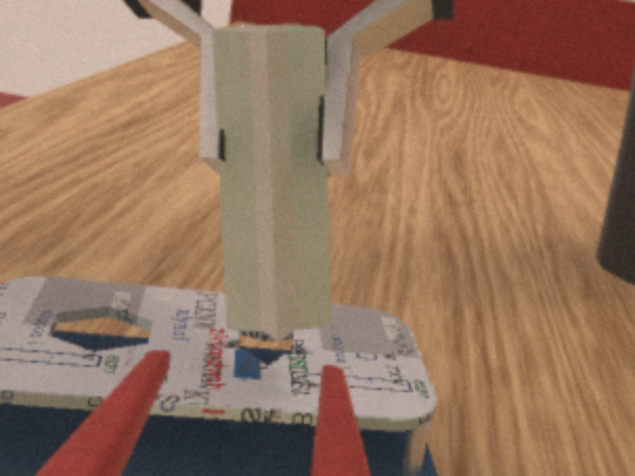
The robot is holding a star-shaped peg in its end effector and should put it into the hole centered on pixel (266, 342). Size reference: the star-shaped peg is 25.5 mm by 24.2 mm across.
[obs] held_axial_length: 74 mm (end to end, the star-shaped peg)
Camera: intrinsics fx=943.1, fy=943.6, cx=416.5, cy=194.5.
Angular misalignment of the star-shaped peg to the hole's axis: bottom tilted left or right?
right
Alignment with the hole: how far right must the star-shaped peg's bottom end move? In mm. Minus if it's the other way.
-2.7
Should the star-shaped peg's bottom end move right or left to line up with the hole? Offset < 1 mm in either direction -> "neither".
left
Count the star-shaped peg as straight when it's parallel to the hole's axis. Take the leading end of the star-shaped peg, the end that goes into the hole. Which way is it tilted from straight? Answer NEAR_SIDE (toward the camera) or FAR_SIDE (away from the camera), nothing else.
NEAR_SIDE
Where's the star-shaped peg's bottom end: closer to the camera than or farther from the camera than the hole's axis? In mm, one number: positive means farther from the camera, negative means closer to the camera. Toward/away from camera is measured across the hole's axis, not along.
-20.5
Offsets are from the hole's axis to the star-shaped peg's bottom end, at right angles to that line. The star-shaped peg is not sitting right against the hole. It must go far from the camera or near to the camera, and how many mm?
Far from the camera, by 20.5 mm.
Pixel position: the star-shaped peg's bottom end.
(280, 323)
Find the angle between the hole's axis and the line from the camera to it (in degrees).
65.1 degrees
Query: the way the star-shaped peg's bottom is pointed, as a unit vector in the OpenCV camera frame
[0.00, 0.97, 0.23]
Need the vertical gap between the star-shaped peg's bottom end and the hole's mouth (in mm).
15.0 mm
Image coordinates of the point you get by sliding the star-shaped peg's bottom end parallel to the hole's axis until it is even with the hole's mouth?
(272, 377)
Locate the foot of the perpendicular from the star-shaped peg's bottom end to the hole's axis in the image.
(274, 291)
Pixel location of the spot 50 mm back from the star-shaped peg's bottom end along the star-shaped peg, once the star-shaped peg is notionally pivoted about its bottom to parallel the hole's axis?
(308, 130)
